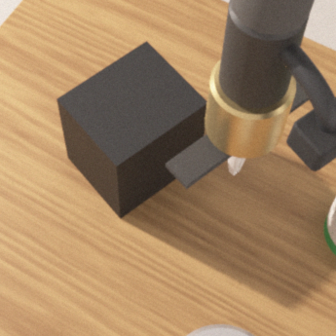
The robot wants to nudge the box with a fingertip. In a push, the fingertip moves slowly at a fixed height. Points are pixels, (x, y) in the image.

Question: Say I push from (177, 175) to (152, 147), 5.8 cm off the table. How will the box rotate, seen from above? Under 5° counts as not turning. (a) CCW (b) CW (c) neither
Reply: c
